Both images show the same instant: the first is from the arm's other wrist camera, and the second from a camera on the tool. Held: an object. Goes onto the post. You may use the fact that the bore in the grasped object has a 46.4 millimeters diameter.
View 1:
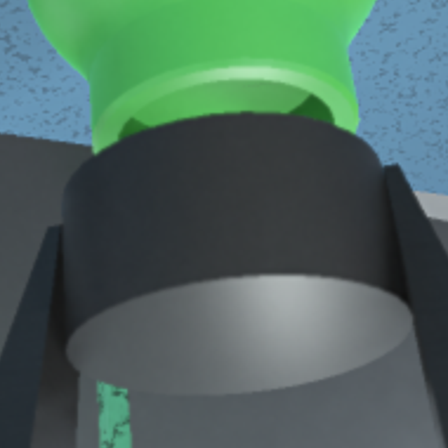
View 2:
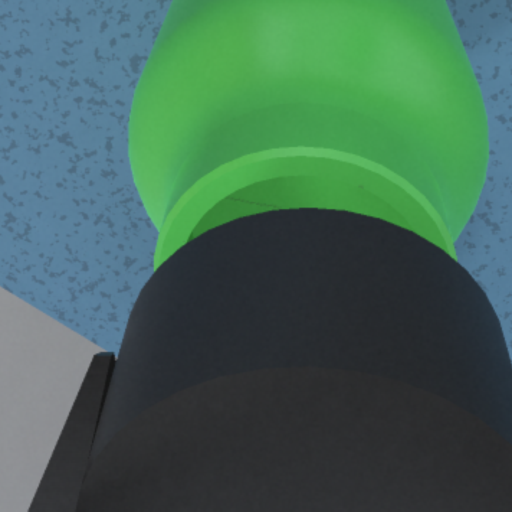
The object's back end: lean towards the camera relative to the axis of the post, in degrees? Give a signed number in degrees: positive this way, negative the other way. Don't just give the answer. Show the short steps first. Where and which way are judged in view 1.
Leading end at (220, 196)
20 mm back along its center line: (234, 314)
If it were straight, that would be at (234, 314)
The difference has a component of 0.0 px further from the camera
At about 2.37 px/mm, that's 0.0 / 2.37 = 0.0 mm
Its back end leans asin(0.0 / 20) = 0° that way
=> 0
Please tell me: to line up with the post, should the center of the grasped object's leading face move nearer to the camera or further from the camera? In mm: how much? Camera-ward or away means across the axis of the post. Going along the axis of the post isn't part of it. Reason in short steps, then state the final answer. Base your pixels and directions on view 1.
View 1: leading end at (220, 196), post at (225, 141)
View 2: leading end at (312, 367), post at (304, 283)
Let g be the gap along the axis, d the offset away from view 1's camera, and s the offset to the right in view 1
s ≈ -1.7 mm
In view 1 it looks 8.7 mm out along the axis: 0.86 g + 0.51 d = 8.7
In view 2 it looks 10.3 mm out along the axis: 0.65 g - 0.75 d - 0.1 s = 10.3
Solving: g = 12.0 mm, d = -3.1 mm
=> further, 3.1 mm
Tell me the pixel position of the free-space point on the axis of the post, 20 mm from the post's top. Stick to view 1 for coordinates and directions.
(238, 249)
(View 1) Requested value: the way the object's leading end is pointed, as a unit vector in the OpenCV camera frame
[-0.05, -0.89, 0.45]
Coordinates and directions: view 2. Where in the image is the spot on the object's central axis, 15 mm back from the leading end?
(312, 471)
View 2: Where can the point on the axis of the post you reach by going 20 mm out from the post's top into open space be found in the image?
(302, 398)
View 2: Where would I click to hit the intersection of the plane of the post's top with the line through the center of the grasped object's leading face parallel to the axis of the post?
(312, 302)
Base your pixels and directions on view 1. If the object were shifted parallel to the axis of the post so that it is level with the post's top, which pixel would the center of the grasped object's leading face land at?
(213, 132)
